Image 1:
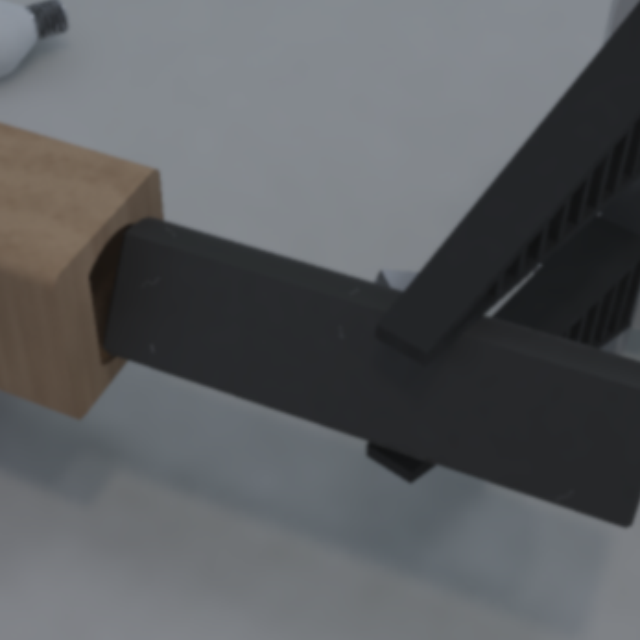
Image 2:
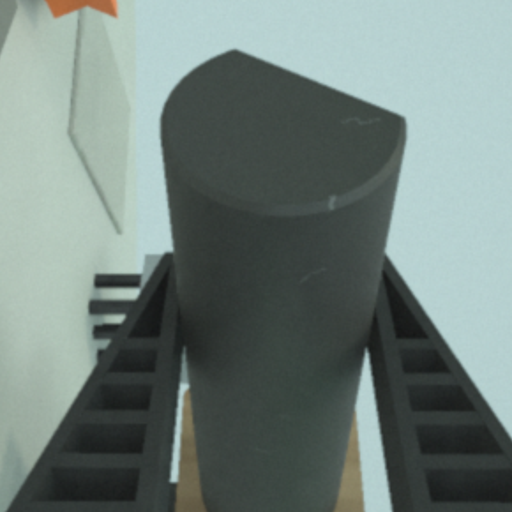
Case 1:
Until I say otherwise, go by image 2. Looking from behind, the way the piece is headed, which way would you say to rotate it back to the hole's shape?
Counterclockwise.
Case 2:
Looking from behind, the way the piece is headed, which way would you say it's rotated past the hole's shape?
Clockwise.
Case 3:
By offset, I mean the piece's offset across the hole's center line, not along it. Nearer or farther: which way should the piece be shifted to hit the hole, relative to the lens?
Farther
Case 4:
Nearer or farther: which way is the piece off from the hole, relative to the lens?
Nearer
